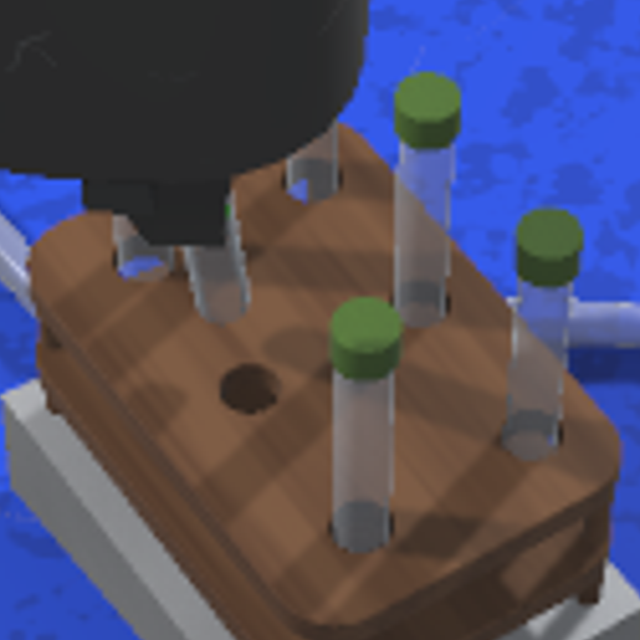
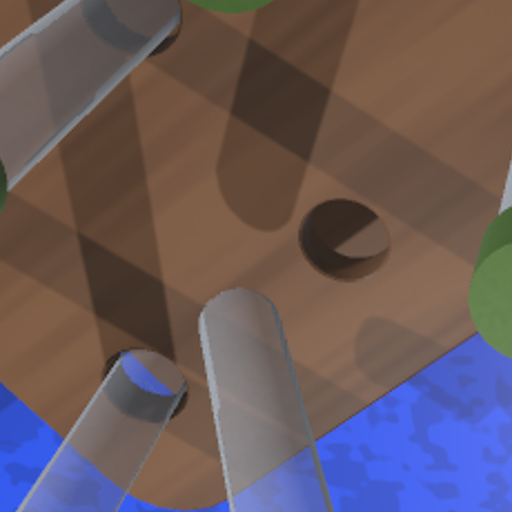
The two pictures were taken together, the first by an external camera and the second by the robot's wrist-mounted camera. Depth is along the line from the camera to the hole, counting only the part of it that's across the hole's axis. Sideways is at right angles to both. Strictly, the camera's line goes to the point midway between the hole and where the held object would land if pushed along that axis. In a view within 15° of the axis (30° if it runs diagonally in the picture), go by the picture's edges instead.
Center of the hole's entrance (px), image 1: (250, 388)
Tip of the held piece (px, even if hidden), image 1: (223, 300)
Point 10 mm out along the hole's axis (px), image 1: (249, 354)
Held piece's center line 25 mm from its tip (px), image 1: (213, 254)
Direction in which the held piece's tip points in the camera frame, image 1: [-0.18, 0.32, 0.93]
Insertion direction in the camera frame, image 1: [-0.18, 0.63, 0.76]
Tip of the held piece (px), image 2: (239, 320)
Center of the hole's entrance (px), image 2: (344, 241)
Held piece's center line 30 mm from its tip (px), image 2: (269, 456)
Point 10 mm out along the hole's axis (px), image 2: (328, 277)
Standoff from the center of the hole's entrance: 10.7 mm
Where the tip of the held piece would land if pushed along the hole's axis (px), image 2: (261, 280)
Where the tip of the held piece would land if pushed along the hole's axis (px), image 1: (224, 337)

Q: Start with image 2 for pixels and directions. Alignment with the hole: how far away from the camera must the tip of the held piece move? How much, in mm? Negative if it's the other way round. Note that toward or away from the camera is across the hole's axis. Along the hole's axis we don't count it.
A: -10.2

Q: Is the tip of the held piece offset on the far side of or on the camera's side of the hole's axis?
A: Far side

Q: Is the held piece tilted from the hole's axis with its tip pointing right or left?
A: Left

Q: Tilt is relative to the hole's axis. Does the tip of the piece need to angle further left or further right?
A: Further right
